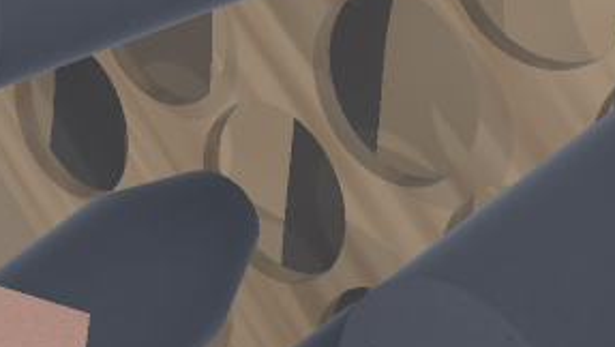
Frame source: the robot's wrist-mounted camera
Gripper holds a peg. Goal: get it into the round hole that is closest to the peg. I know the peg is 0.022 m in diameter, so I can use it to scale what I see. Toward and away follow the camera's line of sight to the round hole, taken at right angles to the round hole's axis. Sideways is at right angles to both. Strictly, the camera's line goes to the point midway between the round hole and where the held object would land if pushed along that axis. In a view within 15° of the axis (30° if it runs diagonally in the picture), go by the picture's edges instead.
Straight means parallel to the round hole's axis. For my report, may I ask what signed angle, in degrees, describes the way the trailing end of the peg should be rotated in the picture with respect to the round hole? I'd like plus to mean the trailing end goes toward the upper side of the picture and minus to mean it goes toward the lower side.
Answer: +9°

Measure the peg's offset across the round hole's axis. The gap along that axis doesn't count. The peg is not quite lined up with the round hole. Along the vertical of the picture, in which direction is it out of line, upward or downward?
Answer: Upward

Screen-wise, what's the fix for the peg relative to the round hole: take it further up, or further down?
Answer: Take it further down on the screen.

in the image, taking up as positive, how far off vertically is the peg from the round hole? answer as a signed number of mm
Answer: +1 mm

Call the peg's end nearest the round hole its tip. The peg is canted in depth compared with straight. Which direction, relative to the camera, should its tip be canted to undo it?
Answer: Toward the camera

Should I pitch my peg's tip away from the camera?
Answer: No.
